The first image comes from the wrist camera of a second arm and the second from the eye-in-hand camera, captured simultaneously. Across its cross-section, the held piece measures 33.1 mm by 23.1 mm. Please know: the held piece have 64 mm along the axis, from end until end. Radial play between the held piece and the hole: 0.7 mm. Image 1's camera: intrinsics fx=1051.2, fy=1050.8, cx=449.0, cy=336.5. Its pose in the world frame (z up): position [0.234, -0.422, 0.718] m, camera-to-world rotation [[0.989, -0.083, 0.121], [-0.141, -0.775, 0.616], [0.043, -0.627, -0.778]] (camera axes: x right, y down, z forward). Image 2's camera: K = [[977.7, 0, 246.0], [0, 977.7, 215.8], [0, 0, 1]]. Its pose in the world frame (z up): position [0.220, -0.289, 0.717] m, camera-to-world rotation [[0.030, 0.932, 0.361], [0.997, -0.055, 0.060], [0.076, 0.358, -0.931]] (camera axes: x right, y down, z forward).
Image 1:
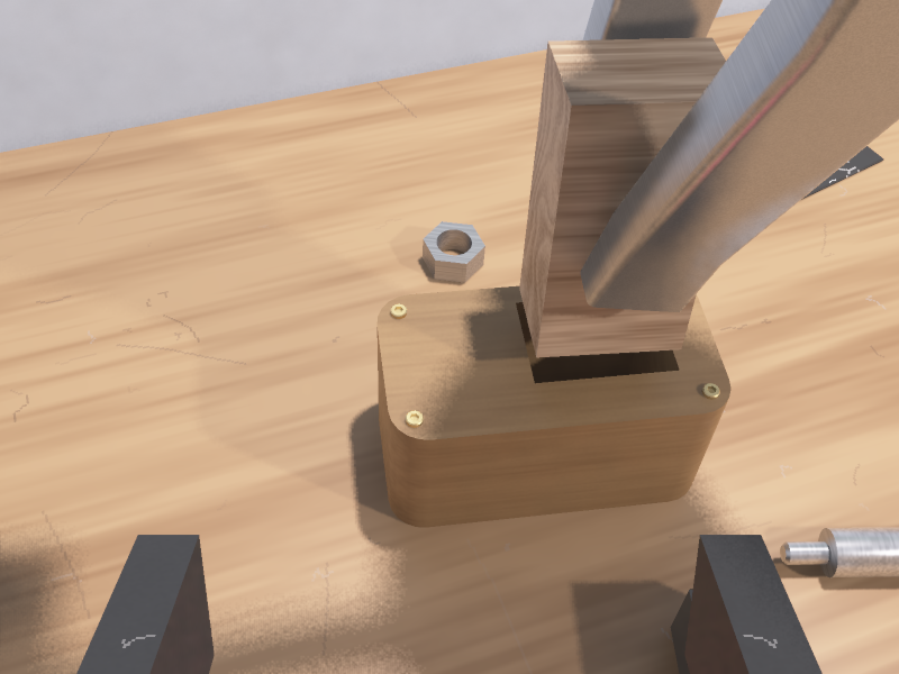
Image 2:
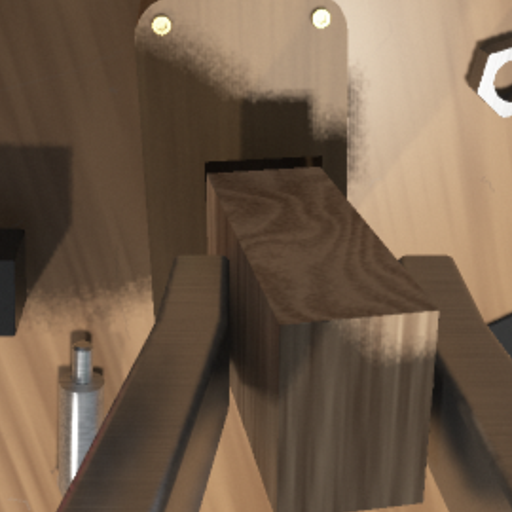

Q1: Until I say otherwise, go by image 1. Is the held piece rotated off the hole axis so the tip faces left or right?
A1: right
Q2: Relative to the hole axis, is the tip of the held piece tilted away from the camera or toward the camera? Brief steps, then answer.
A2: Tip at (598, 318)
50 mm back along its center line: (633, 134)
If it were straight, that would be at (637, 153)
The difference has a component of 18.9 px away from the camera
At about 3.32 px/mm, that's 18.9 / 3.32 = 5.7 mm
Its rear end leans asin(5.7 / 50) = 7° that way, so its tip points toward the camera
=> toward
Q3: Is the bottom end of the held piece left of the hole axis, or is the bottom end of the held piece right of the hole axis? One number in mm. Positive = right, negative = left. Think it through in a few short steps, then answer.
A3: Tip at (598, 318), hole at (595, 335)
Gap along the axis ≈ 8.0 mm
Pushed straight in, it lands at (593, 340)
Its miss has a component of 1.7 px left
Scale that way ≈ 4.26 px/mm
Offset = 1.7 / 4.26 = 0.4 mm
=> -0.4
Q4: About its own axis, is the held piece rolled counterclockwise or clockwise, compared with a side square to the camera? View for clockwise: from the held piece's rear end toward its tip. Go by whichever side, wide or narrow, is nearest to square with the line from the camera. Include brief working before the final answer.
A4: Across its tip, its midline runs from (527, 322) to (667, 314)
Square to the camera, that would run from (527, 305) to (670, 331)
So it's rolled about 20° counterclockwise
=> counterclockwise
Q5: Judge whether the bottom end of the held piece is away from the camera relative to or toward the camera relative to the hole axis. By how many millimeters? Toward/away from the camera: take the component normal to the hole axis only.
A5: toward, 1.5 mm
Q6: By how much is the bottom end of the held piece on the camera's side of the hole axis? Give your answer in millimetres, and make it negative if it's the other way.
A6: 1.5
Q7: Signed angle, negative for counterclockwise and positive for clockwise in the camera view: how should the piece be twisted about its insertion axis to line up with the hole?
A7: -2°
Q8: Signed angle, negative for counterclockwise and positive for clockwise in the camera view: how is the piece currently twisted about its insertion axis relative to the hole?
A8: 2°
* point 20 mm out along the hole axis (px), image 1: (609, 279)
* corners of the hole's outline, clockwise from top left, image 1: (515, 302), (652, 291), (679, 370), (534, 383)
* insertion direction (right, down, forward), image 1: [-0.04, 0.63, 0.78]
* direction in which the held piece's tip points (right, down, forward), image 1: [-0.04, 0.71, 0.70]
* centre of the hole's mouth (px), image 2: (265, 235)
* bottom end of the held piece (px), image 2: (263, 246)
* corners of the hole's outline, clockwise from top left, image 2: (204, 161), (321, 155), (322, 304), (211, 311)
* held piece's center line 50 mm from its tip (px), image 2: (328, 369)
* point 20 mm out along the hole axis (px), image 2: (274, 274)
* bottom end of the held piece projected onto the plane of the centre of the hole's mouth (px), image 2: (259, 231)
